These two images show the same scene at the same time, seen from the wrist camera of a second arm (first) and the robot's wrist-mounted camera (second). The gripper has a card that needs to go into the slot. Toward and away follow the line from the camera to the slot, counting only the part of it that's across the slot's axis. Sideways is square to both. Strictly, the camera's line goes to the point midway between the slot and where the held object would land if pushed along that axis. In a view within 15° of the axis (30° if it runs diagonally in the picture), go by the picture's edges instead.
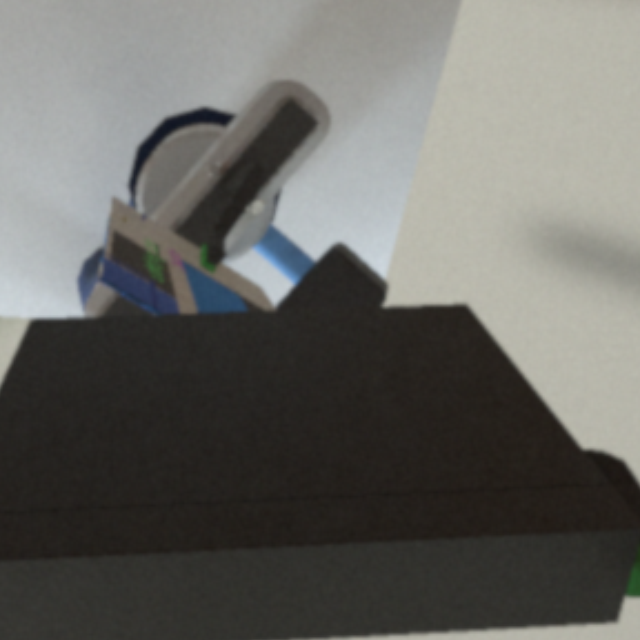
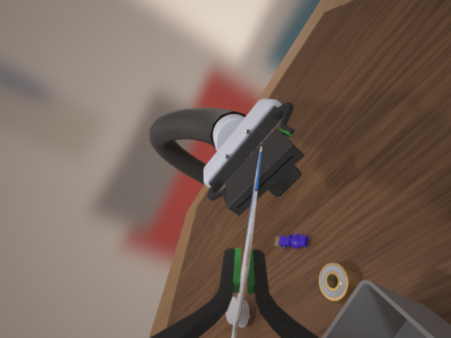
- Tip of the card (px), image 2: (254, 185)

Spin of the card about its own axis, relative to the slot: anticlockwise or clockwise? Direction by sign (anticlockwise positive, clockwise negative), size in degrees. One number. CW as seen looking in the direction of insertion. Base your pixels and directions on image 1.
+36
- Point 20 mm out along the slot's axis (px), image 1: (242, 282)
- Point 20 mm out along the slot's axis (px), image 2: (269, 200)
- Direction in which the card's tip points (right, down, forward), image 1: [0.15, 0.14, -0.98]
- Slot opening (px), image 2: (263, 183)
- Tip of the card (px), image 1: (235, 358)
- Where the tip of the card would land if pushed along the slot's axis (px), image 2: (252, 179)
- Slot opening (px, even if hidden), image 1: (251, 345)
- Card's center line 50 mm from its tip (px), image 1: (201, 276)
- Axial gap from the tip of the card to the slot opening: 8.7 mm
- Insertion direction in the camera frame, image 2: [-0.02, -0.45, 0.89]

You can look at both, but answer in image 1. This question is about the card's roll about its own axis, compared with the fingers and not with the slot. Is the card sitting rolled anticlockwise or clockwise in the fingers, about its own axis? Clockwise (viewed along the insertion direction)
Clockwise

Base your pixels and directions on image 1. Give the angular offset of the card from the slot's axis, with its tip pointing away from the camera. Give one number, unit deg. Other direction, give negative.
-11

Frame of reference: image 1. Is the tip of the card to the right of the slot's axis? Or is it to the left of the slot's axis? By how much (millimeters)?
Left, 2.9 mm
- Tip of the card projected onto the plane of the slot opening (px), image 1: (238, 390)

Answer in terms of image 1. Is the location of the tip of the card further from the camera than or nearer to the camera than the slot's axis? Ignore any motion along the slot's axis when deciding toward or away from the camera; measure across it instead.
Further

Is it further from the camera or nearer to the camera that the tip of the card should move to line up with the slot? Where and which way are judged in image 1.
Nearer
